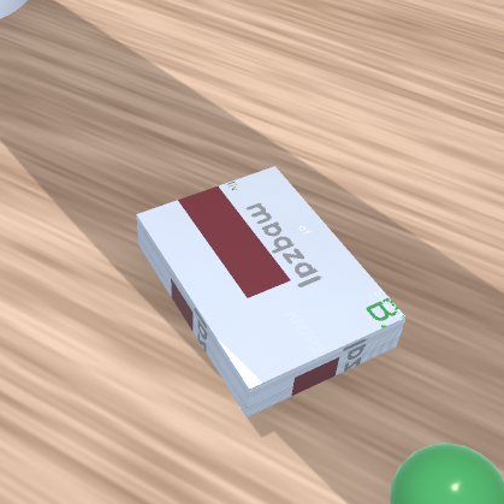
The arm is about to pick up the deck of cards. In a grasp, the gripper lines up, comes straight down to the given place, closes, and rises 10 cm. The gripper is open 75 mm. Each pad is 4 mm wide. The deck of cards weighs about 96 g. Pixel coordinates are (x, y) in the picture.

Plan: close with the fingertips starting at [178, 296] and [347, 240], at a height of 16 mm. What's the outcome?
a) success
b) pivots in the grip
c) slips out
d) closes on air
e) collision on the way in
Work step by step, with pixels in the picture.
Way in: clear.
The fingers overlap it by 3 mm from their tips.
Width at the pads: 67 mm
Once gripped, the pads press on it head-on.
Weight: about 96 g
Center of mass: [262, 278], 0 mm horizontally from the middle of where it's gripped
The pads can hold that.
Answer: a
